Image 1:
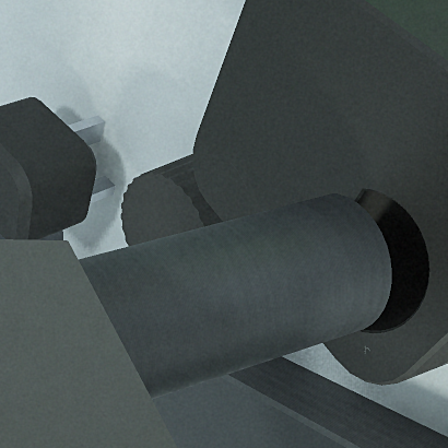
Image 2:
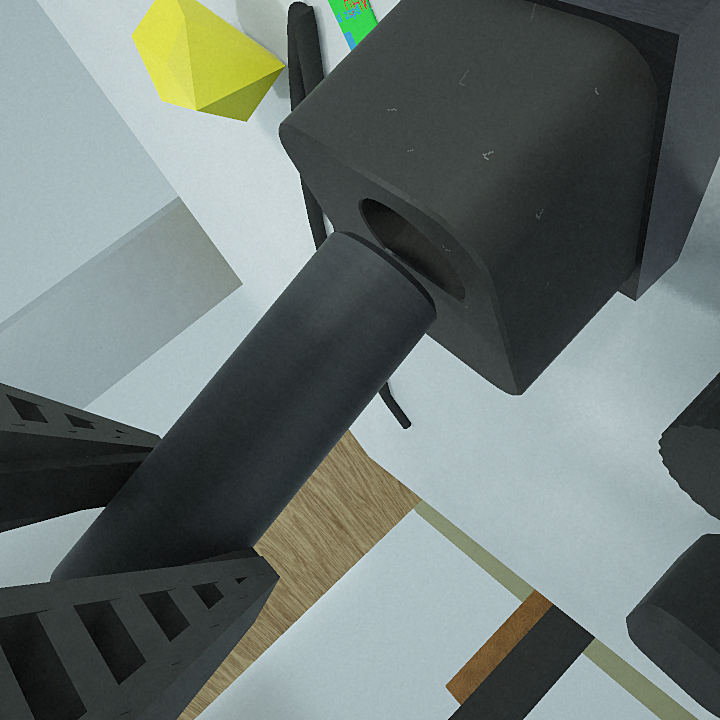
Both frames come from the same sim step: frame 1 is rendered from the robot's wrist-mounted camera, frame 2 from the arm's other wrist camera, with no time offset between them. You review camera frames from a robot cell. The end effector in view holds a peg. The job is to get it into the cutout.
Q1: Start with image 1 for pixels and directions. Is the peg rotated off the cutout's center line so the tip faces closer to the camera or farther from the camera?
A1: closer
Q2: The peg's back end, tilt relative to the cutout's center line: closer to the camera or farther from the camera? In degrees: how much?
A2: 4.3° farther
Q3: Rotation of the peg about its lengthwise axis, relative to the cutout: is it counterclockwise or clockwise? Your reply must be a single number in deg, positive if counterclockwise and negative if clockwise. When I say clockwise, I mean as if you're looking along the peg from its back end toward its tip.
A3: 0.1
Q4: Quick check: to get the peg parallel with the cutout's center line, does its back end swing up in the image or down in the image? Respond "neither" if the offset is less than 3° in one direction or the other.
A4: neither
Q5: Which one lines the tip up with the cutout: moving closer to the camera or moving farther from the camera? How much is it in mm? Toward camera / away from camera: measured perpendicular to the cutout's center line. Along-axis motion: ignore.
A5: 0.6 mm farther
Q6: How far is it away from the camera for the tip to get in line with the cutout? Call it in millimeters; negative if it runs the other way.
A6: 0.6
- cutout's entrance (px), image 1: (360, 262)
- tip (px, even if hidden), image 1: (339, 262)
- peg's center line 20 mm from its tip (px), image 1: (223, 296)
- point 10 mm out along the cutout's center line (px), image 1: (309, 277)
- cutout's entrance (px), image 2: (410, 252)
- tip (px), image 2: (387, 272)
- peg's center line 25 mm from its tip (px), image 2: (285, 397)
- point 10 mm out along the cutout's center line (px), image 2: (366, 299)
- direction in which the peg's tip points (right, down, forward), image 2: [0.63, -0.78, 0.05]
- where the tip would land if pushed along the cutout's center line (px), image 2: (407, 251)
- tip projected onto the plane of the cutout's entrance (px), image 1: (361, 255)
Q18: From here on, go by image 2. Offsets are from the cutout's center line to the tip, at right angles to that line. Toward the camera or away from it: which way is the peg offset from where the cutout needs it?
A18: Away
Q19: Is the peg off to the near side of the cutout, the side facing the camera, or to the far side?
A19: far
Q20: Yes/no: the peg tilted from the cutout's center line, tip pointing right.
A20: no
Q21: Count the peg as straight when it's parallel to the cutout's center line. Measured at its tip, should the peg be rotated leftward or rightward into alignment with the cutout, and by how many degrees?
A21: Rightward, 4.3°
